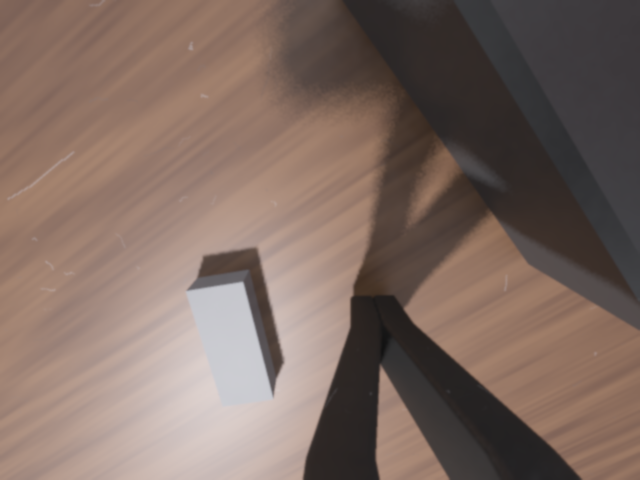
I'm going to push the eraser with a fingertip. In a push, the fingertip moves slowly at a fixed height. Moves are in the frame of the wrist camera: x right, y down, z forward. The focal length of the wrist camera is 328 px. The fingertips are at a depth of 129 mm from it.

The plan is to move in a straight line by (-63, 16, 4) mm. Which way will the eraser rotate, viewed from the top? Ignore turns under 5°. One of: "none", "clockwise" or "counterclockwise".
clockwise

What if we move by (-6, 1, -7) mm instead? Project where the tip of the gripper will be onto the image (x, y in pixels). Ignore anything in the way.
(359, 323)

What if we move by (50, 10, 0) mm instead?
(498, 342)

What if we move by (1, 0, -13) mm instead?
(381, 324)
